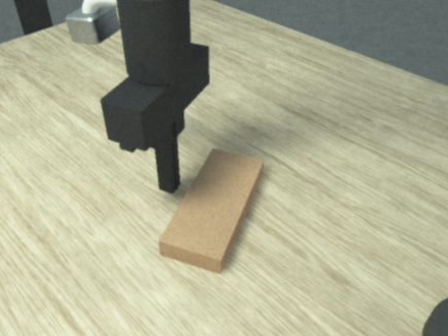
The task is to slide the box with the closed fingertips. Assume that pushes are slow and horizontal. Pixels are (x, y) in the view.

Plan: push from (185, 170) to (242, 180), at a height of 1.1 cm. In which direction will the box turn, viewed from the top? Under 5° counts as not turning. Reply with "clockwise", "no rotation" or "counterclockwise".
clockwise
